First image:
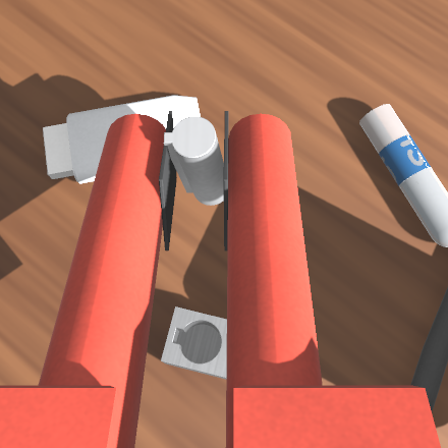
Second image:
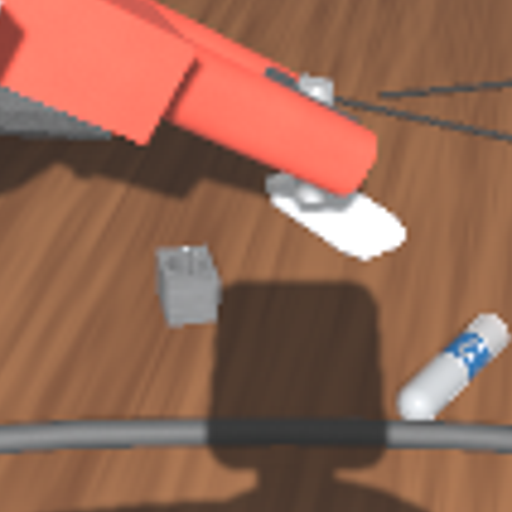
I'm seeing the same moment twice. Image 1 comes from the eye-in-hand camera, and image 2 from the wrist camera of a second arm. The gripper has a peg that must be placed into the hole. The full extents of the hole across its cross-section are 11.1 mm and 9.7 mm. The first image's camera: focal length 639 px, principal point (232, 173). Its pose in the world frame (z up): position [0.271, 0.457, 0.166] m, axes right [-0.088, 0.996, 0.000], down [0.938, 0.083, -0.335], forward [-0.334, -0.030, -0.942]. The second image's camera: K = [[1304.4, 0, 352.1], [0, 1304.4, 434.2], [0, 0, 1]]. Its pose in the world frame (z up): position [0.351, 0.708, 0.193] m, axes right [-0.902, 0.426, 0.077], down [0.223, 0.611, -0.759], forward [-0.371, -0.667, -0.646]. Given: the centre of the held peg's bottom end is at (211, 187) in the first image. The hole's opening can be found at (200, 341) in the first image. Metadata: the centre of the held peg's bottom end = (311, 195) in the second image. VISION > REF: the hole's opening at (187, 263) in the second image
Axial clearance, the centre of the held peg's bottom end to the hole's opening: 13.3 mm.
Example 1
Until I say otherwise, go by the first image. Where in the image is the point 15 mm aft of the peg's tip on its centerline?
(203, 164)

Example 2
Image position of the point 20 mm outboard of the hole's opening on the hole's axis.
(195, 332)

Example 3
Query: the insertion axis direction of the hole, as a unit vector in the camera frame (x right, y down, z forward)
[0.00, 0.34, 0.94]

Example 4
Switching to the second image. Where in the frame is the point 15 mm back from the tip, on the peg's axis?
(313, 139)

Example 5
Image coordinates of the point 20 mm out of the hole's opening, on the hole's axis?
(186, 193)

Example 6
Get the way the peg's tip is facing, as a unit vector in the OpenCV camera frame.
[-0.05, 0.81, 0.58]

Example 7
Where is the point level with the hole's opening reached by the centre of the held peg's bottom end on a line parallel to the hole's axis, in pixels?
(308, 240)

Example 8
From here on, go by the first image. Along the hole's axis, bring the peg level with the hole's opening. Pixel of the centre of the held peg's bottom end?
(213, 204)

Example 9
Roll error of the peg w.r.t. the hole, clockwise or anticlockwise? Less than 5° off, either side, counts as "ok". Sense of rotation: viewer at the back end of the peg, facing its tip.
anticlockwise

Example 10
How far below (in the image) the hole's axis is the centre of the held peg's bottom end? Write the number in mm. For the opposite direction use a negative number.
-33

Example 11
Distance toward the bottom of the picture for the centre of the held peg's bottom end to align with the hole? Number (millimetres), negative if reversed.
33

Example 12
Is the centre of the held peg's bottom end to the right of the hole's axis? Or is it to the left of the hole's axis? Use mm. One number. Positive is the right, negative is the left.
3

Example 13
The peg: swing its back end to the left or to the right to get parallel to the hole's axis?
right

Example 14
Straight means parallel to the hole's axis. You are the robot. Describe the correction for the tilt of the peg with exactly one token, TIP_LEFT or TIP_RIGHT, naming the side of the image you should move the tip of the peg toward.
TIP_LEFT

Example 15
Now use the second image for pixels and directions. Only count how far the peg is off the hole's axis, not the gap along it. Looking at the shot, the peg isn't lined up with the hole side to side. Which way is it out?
Right

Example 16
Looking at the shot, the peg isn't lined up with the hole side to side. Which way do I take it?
Left
